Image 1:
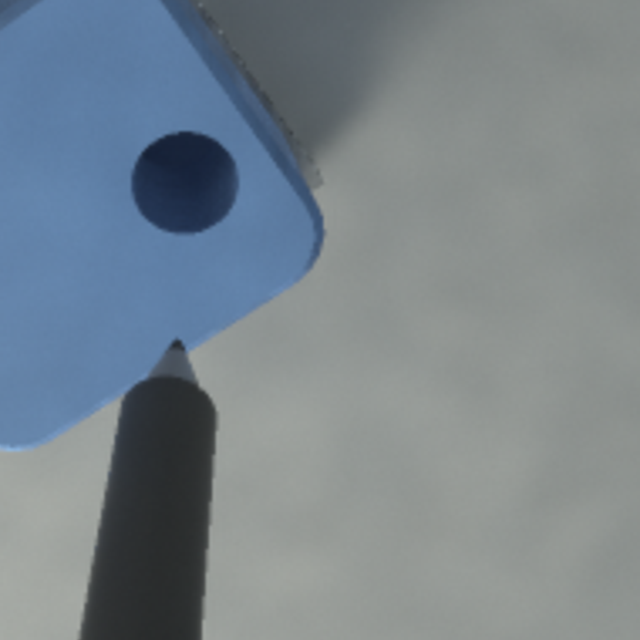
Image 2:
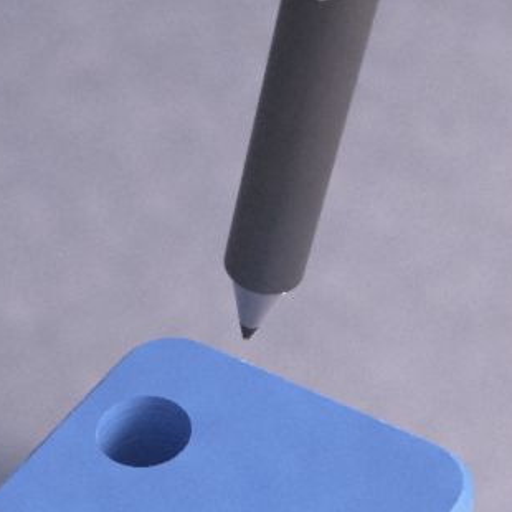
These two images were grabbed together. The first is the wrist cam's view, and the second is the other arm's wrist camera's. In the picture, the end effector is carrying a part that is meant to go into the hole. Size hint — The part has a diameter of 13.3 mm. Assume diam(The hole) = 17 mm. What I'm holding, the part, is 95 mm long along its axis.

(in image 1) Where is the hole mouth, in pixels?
(185,183)

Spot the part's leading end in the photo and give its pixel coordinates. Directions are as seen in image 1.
(177,342)

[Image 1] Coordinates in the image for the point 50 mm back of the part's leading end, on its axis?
(145,594)

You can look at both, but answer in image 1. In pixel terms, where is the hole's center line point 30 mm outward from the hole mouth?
(198,252)

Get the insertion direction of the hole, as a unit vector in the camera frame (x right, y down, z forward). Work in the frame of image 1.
[0.00, -0.29, 0.96]

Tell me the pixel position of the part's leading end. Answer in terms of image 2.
(246,336)

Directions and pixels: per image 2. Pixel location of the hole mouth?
(143,430)

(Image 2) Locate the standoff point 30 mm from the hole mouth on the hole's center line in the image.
(129,306)

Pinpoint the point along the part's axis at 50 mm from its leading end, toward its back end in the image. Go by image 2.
(302,111)

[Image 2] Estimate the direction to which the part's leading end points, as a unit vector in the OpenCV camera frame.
[-0.12, 0.70, 0.70]

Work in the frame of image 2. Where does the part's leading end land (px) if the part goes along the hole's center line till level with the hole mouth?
(249,405)

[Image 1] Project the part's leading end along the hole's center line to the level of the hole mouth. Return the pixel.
(171,297)

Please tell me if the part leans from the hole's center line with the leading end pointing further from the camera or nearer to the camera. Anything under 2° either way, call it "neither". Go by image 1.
nearer

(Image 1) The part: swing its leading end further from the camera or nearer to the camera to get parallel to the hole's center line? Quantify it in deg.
further, 8°

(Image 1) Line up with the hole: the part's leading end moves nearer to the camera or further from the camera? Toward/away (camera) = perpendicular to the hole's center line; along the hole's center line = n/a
nearer

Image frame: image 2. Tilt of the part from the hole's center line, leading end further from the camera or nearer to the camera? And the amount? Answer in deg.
further, 4°
